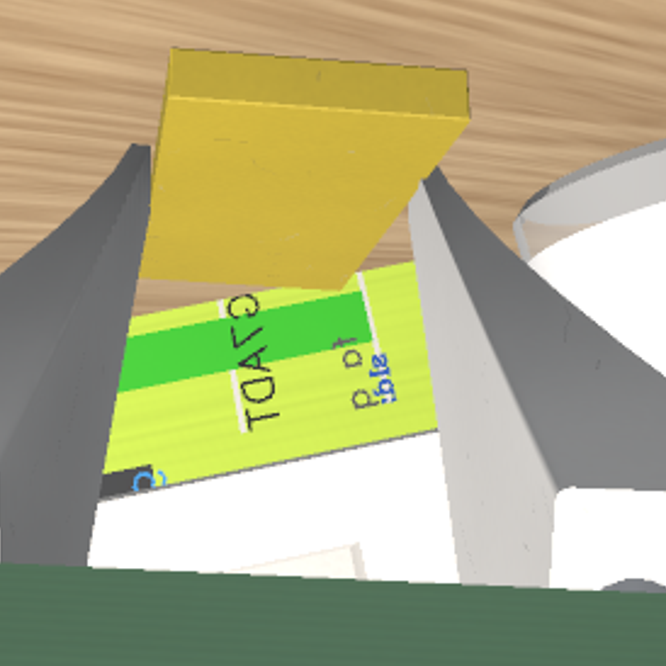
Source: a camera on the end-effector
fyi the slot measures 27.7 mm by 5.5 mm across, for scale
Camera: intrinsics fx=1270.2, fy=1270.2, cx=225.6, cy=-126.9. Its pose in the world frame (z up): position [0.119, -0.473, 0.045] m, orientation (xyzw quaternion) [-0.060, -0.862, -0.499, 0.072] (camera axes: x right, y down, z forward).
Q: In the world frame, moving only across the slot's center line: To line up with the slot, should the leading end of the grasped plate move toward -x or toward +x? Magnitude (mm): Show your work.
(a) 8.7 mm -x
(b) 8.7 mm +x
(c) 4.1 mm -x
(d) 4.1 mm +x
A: Move to the right ≈ 2.6 mm, along [-0.98, 0.00, 0.18]
Move toward the bottom of the picture ≈ 37.1 mm, along [0.18, 0.00, 0.98]
x: 2.6 × -0.98 + 37.1 × 0.18 = 4.1 mm
Answer: d

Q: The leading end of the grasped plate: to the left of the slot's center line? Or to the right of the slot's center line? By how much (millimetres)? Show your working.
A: Tip at (240, 266), slot at (264, 585)
Gap along the axis ≈ 22.2 mm
Pushed straight in, it lands at (243, 300)
Its miss has a component of 18.2 px to the left
Scale that way ≈ 7.05 px/mm
Offset = 18.2 / 7.05 = 2.6 mm
Answer: Left, 2.6 mm

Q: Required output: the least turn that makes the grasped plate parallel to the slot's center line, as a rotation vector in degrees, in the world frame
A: [0, 0, 7]

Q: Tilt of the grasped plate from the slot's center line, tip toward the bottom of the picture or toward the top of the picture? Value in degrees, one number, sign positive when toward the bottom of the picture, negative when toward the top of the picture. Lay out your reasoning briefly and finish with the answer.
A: Tip at (240, 266)
50 mm back along its center line: (293, 144)
If it were straight, that would be at (229, 153)
The difference has a component of 9.6 px toward the top of the picture
At about 9.77 px/mm, that's 9.6 / 9.77 = 1.0 mm
Its tail end leans asin(1.0 / 50) = 1° that way, so its tip points toward the bottom of the picture
Answer: +1

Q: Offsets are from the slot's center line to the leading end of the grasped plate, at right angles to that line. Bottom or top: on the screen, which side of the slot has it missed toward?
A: top

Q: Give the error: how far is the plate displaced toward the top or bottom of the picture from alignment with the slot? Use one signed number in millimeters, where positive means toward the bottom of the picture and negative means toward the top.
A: -37.1 mm

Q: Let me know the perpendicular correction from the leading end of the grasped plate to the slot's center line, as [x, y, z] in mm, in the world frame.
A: [4.3, 0.0, 36.9]

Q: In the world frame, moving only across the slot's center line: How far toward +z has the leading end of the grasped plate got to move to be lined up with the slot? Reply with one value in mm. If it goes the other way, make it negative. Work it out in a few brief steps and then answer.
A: Move to the right ≈ 2.6 mm, along [-0.98, 0.00, 0.18]
Move toward the bottom of the picture ≈ 37.1 mm, along [0.18, 0.00, 0.98]
z: 2.6 × 0.18 + 37.1 × 0.98 = 36.8 mm
Answer: +36.8

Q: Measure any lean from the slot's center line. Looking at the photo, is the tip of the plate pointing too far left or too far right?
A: It's pointing too far left.

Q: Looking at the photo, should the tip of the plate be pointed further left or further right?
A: It should be pointed further right.

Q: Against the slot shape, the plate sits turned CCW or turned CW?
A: CW

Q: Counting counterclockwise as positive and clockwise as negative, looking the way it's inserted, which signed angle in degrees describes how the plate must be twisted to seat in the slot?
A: 13°

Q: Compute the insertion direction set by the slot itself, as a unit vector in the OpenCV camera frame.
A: [0.03, 0.49, 0.87]

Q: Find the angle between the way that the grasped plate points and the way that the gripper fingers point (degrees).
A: 43°
